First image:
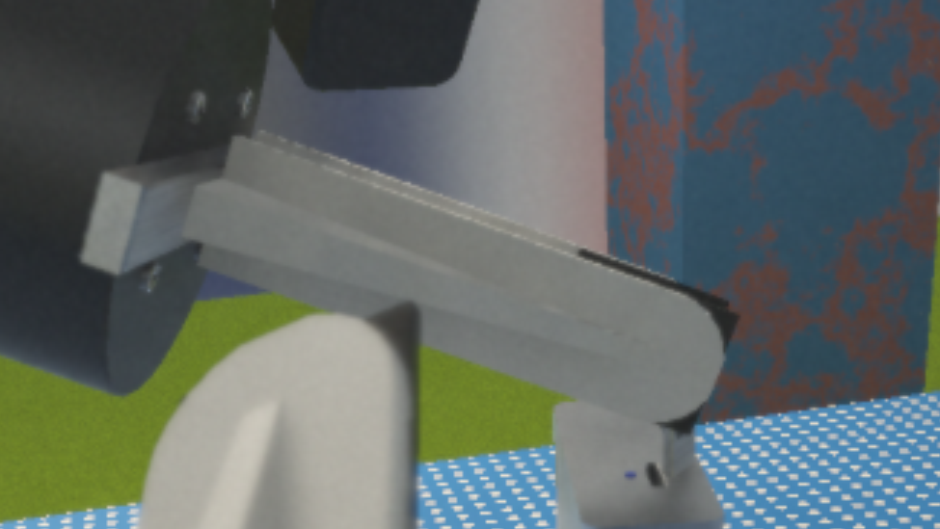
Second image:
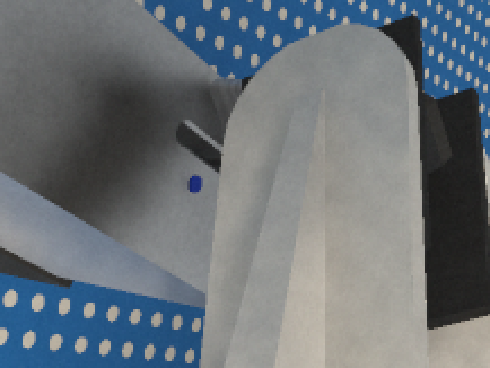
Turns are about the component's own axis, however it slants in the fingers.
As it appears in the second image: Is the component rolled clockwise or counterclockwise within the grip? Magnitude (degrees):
27° clockwise

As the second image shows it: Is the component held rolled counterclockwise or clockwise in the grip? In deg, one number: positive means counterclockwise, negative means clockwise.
-27

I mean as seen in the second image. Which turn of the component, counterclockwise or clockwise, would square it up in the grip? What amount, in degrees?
27° counterclockwise

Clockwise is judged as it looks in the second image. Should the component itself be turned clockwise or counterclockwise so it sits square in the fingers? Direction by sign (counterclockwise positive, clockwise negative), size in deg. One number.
+27
